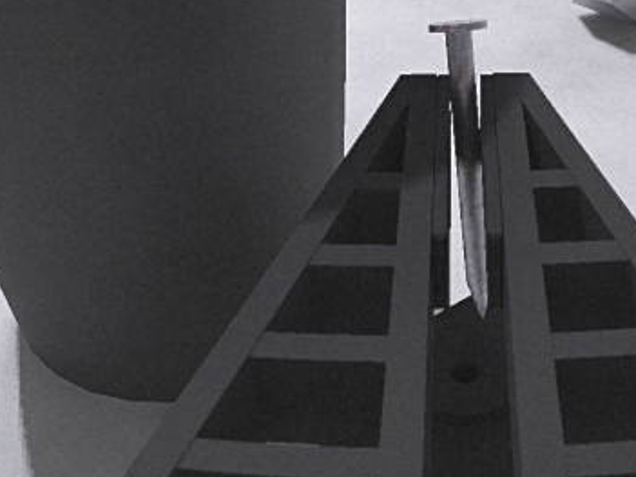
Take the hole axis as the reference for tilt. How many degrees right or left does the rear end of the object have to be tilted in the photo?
4° right.
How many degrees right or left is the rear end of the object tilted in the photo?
4° left.
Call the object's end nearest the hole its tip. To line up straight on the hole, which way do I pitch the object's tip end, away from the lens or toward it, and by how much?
Away from the lens, 21°
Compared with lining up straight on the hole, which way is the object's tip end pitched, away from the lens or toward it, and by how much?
Toward the lens, 21°
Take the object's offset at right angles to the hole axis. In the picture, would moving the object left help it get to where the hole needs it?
Yes
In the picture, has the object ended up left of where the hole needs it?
No
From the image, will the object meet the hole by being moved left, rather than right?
Yes
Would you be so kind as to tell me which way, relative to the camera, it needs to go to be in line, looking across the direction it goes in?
Away from the camera
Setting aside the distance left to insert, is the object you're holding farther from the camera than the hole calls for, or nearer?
Nearer
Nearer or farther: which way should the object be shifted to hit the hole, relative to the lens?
Farther
